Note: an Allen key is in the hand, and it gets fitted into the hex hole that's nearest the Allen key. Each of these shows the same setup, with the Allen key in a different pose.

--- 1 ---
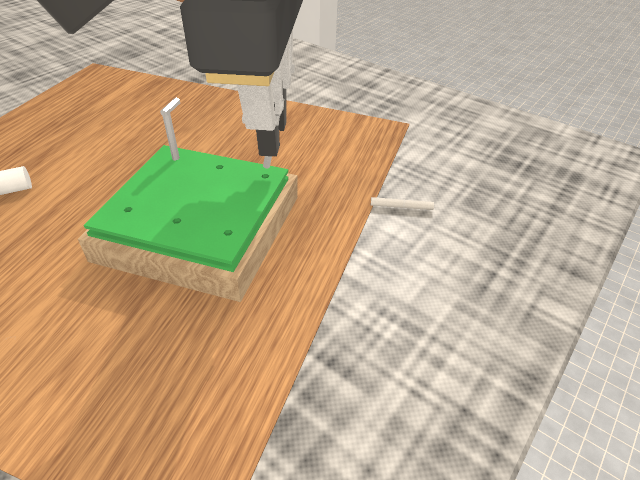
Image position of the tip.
(266, 166)
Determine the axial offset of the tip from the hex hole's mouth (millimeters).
6

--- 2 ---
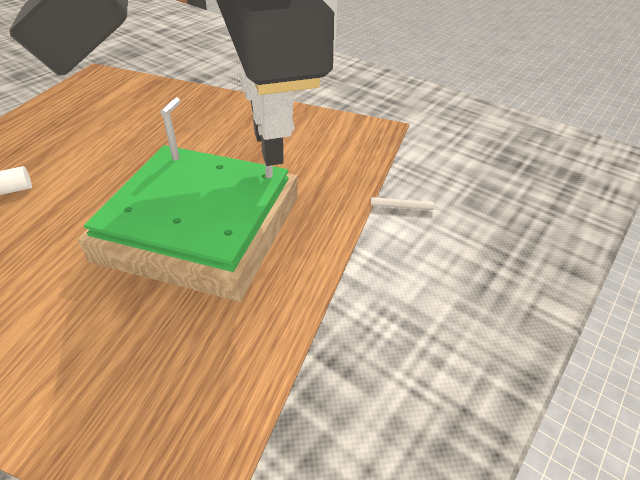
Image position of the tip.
(268, 176)
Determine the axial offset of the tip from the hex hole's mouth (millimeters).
1

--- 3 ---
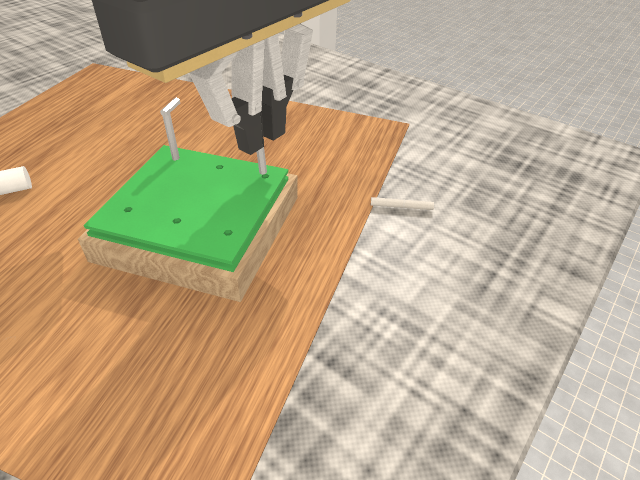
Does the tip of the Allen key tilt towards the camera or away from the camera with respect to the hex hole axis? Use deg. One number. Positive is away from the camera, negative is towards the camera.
-11
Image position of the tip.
(263, 173)
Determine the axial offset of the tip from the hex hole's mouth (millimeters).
2

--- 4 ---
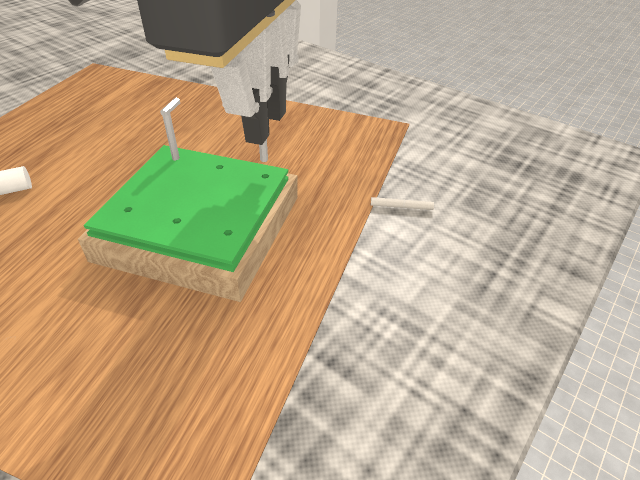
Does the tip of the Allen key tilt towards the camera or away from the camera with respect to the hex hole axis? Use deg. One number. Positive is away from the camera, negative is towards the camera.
0
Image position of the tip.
(264, 160)
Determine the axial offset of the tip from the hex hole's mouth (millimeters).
11

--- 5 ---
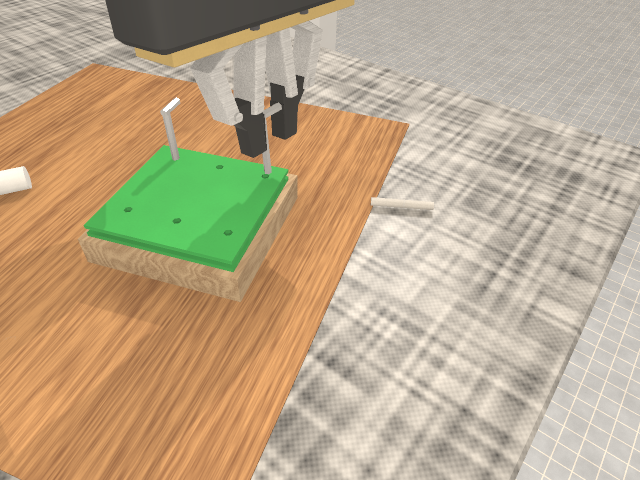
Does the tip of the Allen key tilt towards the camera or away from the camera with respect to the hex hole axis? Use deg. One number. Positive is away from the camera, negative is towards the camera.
1
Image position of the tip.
(268, 172)
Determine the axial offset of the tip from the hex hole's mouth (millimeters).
3
